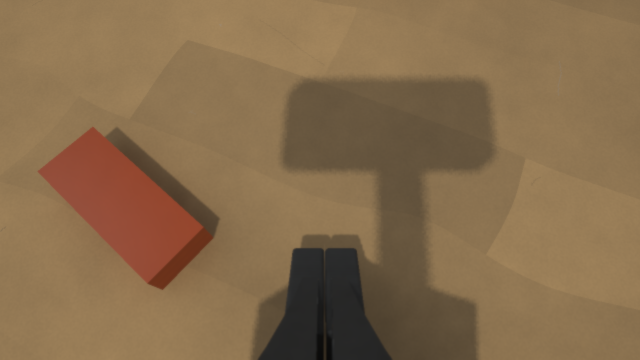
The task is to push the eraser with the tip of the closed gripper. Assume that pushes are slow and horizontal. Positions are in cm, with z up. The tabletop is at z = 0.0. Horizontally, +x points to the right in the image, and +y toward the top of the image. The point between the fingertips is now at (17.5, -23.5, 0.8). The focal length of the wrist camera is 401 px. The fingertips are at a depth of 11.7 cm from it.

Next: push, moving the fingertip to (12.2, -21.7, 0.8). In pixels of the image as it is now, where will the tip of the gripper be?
(153, 211)

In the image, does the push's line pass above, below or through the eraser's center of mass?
Through it

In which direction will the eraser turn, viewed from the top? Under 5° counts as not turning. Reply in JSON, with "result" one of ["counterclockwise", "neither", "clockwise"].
{"result": "neither"}

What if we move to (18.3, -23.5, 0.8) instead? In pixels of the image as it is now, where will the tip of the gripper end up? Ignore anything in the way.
(353, 270)

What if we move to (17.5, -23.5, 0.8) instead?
(324, 270)

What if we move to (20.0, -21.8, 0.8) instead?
(405, 215)

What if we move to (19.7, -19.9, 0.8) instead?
(391, 158)
